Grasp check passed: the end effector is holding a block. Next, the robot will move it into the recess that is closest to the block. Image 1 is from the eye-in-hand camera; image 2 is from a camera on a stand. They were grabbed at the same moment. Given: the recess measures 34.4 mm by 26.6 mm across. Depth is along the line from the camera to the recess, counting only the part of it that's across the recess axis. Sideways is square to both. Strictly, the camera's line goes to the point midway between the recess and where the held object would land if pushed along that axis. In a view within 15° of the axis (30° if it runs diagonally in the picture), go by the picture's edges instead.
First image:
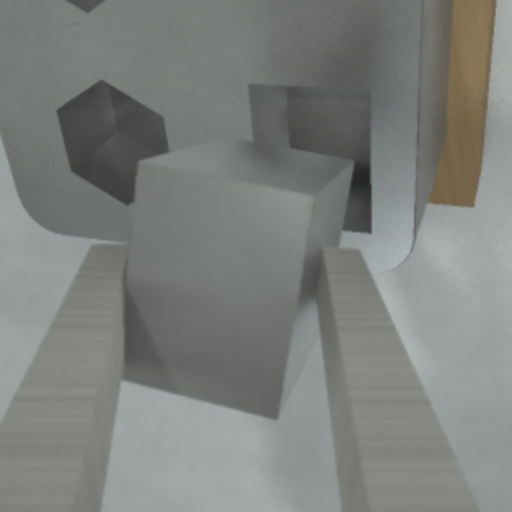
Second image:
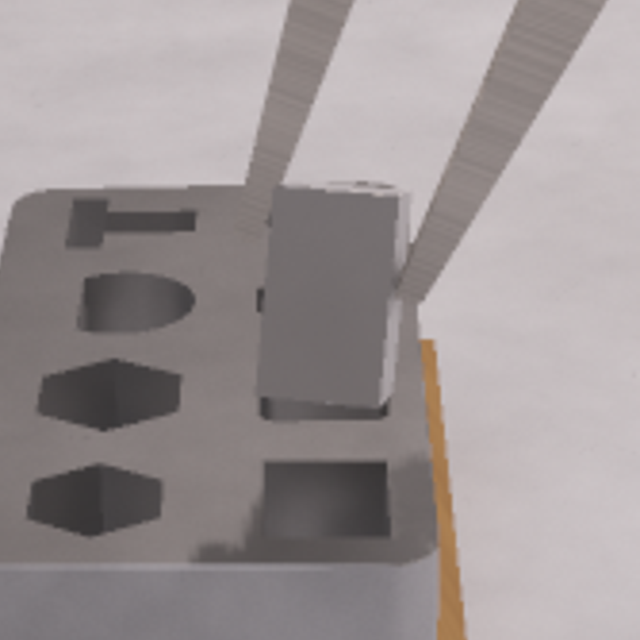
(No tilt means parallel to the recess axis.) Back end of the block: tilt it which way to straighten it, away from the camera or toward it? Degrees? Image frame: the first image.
Away from the camera, 20°
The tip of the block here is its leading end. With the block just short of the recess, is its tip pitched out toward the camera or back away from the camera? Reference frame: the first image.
Back away from the camera
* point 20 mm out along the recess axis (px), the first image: [284, 206]
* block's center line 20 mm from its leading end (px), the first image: [249, 255]
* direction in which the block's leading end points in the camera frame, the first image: [0.24, -0.22, 0.95]
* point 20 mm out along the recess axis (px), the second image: [325, 414]
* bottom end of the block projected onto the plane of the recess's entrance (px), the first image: [312, 171]
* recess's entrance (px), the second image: [325, 498]
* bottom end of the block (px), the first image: [276, 231]
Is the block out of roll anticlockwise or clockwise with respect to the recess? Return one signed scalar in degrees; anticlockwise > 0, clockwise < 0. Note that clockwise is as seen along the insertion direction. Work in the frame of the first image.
-8
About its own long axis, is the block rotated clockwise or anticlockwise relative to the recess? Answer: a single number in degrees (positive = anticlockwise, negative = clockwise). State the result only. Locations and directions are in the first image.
-8
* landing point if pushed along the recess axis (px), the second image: [325, 503]
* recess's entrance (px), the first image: [311, 161]
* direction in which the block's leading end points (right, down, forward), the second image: [-0.07, 0.99, 0.15]
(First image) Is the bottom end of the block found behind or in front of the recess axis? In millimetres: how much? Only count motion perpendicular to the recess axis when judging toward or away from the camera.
2.1 mm behind
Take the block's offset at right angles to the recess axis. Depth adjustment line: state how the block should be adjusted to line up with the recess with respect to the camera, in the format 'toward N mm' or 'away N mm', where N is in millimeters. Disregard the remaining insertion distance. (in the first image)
toward 2.1 mm
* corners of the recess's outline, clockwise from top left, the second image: [263, 460], [386, 459], [391, 538], [261, 538]
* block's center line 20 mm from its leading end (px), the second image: [334, 298]
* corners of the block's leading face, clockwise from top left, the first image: [226, 136], [354, 159], [324, 324], [204, 297]
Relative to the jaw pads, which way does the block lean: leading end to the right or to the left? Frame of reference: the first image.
right
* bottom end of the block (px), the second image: [325, 394]
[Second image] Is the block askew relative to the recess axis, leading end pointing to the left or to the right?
left
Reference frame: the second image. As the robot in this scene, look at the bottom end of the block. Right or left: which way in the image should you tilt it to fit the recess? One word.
right
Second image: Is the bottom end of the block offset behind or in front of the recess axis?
in front
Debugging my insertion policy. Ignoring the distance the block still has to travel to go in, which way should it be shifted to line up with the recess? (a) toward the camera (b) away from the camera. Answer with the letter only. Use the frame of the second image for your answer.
b
